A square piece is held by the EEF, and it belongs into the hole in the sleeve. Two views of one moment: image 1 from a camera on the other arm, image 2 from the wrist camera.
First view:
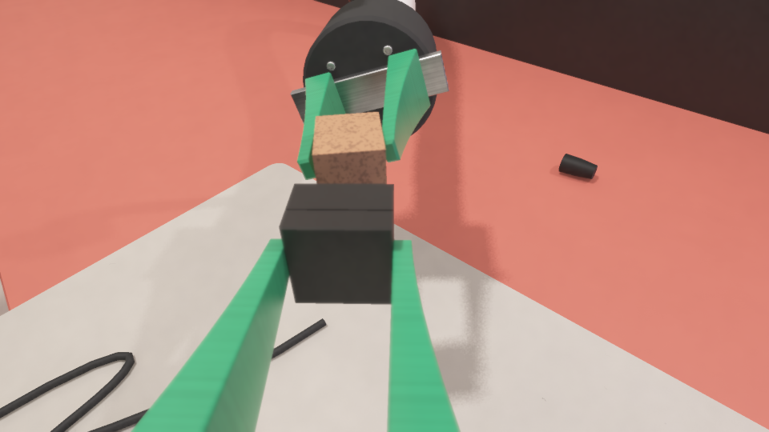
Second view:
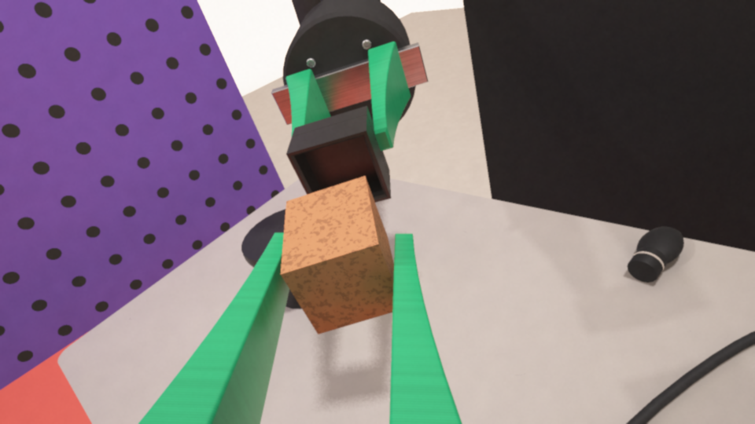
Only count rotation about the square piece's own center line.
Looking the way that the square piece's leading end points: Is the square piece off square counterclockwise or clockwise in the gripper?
counterclockwise
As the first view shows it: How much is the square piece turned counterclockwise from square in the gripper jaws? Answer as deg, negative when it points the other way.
-14.7
